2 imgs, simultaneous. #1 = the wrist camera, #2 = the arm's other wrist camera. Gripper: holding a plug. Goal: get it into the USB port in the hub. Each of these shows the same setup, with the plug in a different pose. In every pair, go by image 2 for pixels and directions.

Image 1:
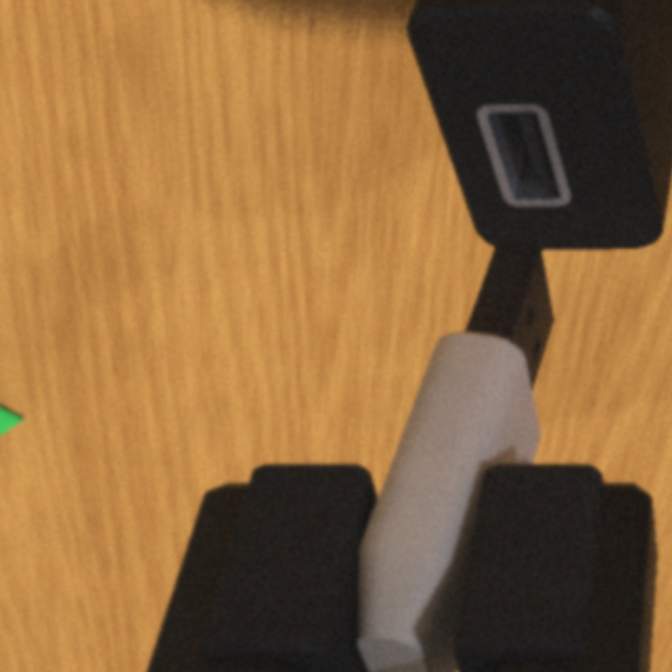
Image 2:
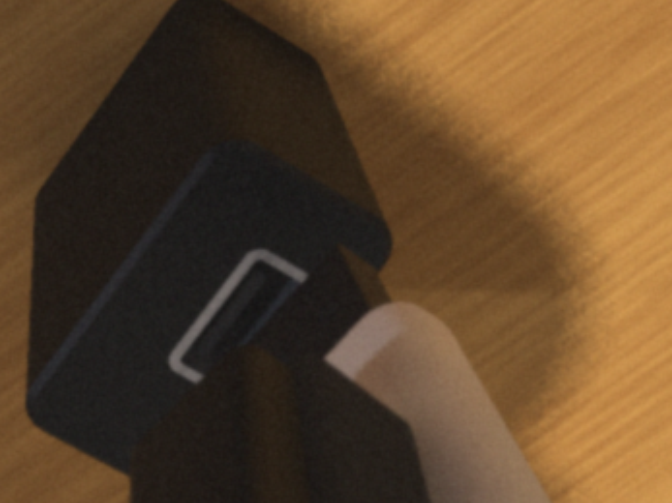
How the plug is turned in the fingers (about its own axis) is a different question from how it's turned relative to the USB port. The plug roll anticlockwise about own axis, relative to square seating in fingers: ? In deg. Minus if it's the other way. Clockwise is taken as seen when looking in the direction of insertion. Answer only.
0
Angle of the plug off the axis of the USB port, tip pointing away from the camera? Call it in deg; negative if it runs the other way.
-3
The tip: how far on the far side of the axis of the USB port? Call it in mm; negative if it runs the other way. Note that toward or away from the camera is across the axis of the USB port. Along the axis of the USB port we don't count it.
-6
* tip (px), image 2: (308, 307)

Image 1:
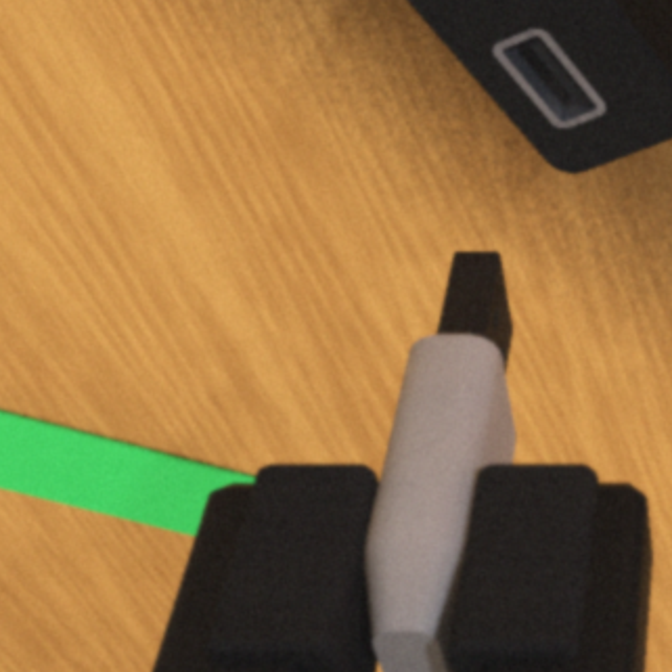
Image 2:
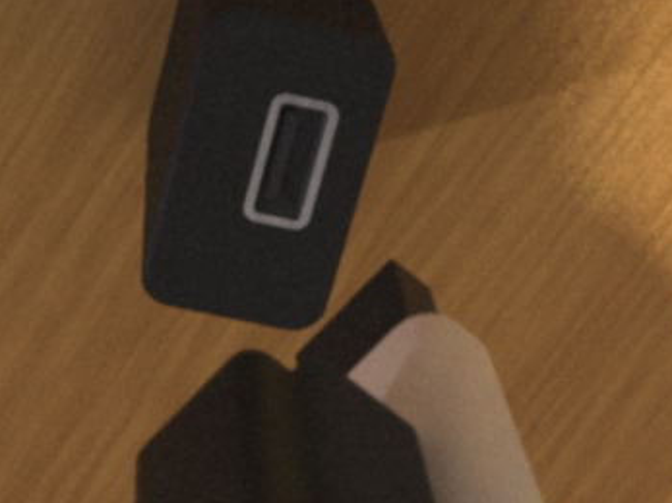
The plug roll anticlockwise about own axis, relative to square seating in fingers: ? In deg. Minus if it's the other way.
0
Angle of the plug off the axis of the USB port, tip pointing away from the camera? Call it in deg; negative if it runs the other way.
0
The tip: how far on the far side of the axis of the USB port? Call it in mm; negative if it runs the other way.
2
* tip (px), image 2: (361, 321)

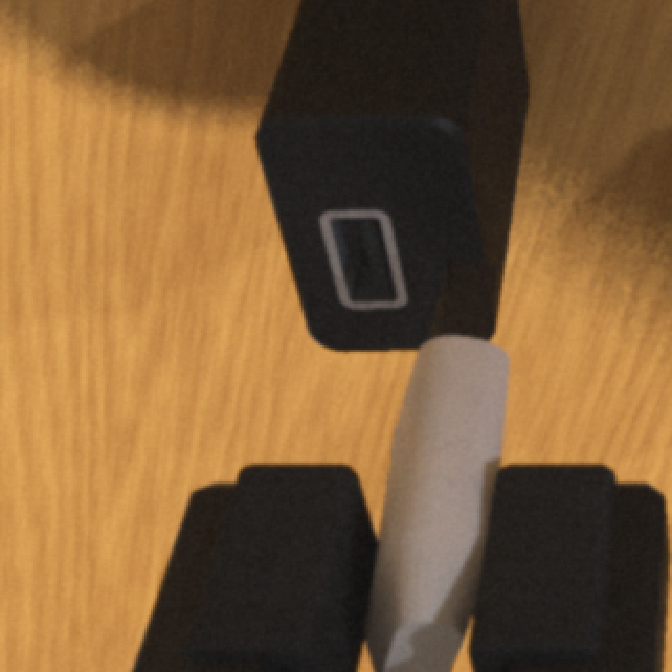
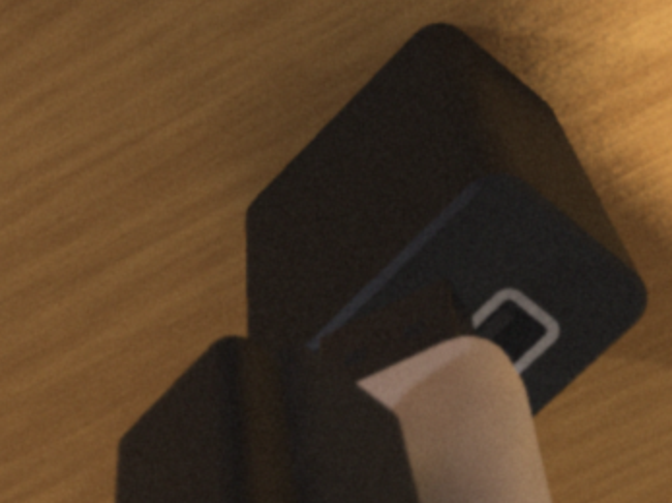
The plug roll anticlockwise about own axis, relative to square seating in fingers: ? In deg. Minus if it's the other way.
-18
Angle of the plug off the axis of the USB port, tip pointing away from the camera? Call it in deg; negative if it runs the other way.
1
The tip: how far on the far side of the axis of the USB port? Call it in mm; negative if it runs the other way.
-9
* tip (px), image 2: (395, 327)
